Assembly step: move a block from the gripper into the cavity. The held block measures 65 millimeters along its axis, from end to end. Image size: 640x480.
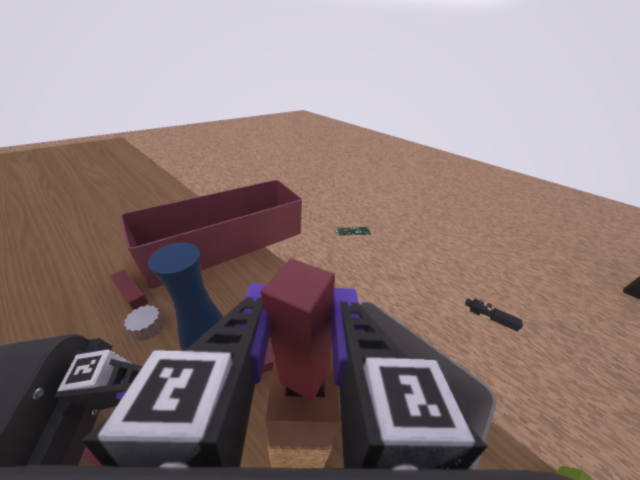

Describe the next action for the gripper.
Tilt the block's upper end 5° to the right, pivoting on its tip. Turn it 27° anticlockwise, as seen from its upper end. Then guide it straight in.
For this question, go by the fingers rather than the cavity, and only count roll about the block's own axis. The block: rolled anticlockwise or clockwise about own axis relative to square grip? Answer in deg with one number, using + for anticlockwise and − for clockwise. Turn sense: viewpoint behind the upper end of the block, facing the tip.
-27
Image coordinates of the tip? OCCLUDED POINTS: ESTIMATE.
[305, 374]
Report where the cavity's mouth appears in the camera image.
[305, 375]
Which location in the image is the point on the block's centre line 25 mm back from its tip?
[303, 347]
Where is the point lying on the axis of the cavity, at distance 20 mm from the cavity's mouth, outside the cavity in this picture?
[307, 355]
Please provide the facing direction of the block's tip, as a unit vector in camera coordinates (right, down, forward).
[0.00, 0.80, 0.60]
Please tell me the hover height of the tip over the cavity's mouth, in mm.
0.9
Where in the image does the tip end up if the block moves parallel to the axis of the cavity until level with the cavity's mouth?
[305, 375]
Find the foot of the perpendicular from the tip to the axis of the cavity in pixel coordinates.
[305, 374]
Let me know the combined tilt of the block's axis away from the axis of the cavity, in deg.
5
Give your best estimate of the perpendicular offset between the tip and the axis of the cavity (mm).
0.1
